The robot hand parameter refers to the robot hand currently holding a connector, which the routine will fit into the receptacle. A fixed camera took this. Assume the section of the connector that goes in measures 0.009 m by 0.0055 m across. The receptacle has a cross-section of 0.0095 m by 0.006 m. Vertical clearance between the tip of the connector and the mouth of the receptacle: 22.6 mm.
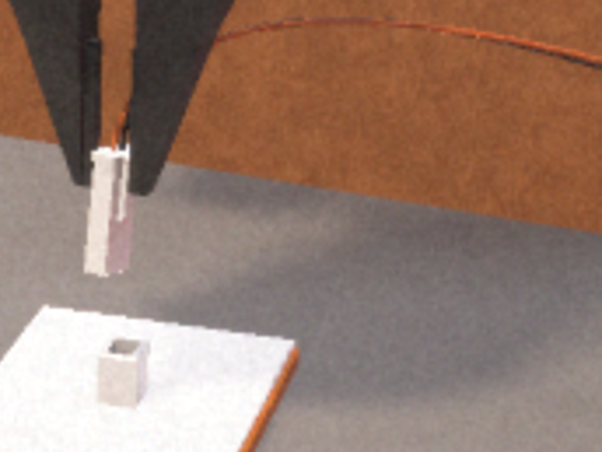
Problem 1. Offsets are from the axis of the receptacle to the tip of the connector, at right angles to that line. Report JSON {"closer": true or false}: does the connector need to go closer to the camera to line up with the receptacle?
{"closer": false}
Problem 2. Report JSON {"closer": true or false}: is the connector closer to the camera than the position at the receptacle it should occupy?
{"closer": true}
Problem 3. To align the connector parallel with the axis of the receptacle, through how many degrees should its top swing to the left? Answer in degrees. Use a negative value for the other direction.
4
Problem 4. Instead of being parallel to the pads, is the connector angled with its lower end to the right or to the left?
Left
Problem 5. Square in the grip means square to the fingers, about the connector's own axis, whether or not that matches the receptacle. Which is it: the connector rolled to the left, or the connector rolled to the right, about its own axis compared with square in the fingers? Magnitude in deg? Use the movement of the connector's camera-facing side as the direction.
Can't tell exactly from this view: somewhere between 25° left and 16° right. I'd look again from closer, or from another side.
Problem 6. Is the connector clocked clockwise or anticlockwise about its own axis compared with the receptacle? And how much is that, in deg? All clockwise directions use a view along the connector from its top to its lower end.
Hard to tell from this view: somewhere between 49° clockwise and 8° clockwise. I'd look again from closer, or from another side.
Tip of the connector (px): (106, 270)
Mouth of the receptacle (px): (123, 346)
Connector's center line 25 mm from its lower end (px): (116, 163)
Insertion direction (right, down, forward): [0.02, 0.97, 0.22]
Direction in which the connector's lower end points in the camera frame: [-0.06, 0.98, 0.19]
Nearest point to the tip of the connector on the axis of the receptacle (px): (125, 253)
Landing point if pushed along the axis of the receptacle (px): (104, 364)
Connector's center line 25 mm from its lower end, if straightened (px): (108, 164)
